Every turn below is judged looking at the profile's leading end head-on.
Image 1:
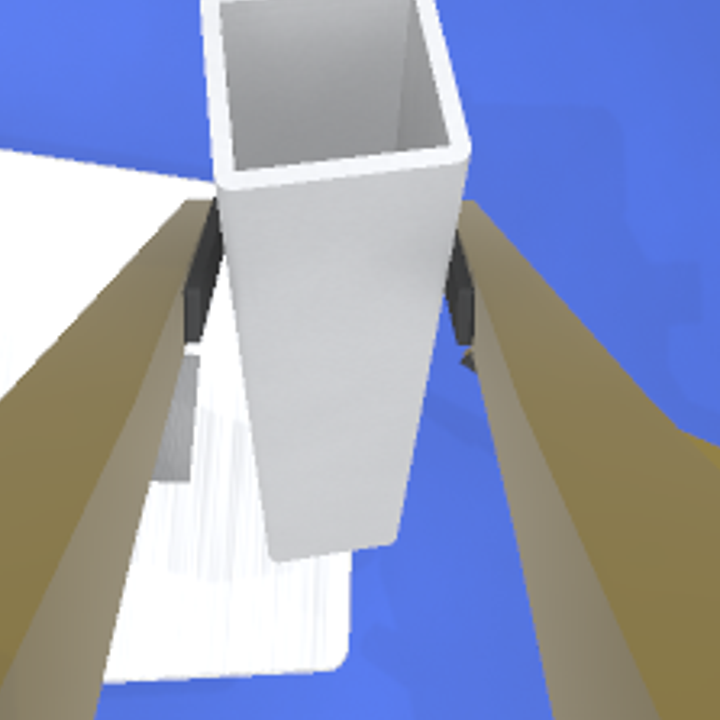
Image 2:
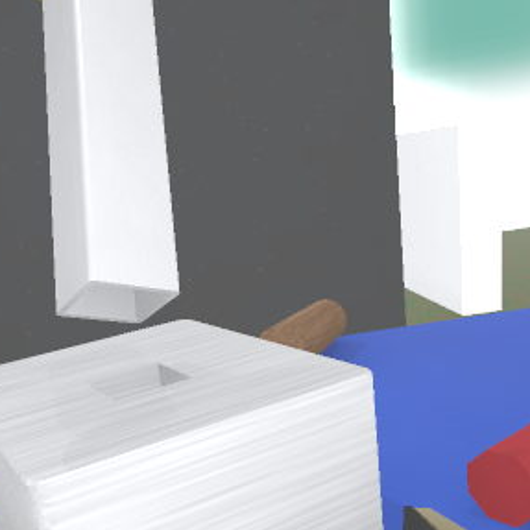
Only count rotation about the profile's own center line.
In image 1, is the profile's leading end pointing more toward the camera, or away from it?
away
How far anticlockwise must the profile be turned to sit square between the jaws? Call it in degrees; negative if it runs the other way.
8
